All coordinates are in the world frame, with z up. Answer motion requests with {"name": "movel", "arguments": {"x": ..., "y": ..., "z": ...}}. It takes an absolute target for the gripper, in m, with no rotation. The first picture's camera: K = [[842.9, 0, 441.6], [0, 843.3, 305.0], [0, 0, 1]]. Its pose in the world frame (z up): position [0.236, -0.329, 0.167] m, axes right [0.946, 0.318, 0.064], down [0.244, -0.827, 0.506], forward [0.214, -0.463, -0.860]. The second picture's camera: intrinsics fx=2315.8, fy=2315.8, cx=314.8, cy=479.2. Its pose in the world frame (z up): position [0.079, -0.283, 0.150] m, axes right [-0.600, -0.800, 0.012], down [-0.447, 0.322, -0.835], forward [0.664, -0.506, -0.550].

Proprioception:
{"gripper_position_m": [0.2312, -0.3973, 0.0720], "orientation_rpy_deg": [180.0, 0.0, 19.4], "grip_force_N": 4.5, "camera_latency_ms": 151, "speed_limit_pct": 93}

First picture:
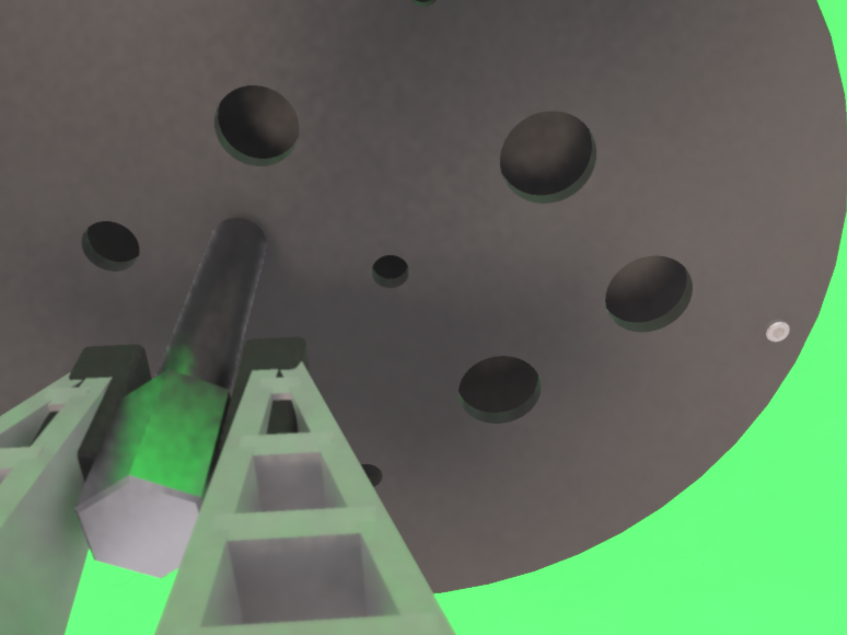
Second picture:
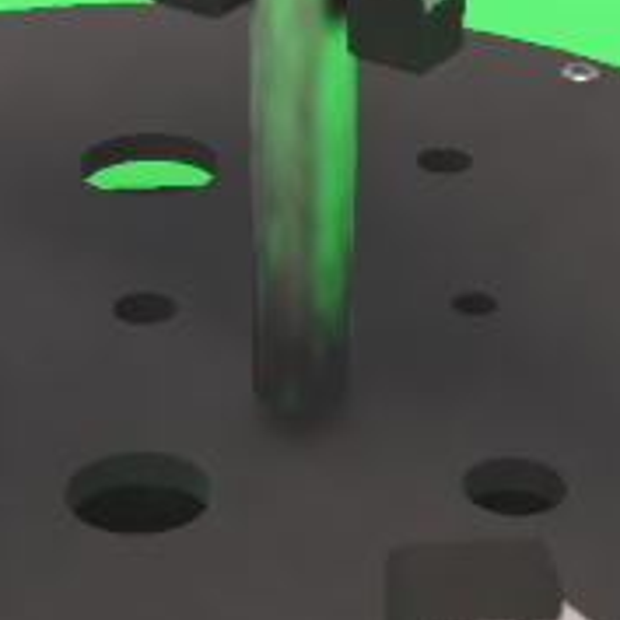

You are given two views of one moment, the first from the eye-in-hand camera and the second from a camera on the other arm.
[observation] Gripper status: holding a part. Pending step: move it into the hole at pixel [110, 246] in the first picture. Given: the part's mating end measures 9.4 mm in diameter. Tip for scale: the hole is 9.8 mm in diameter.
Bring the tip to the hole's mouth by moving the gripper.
{"name": "movel", "arguments": {"x": 0.2101, "y": -0.4063, "z": 0.0684}}
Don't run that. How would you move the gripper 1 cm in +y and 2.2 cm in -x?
{"name": "movel", "arguments": {"x": 0.2092, "y": -0.3873, "z": 0.0720}}
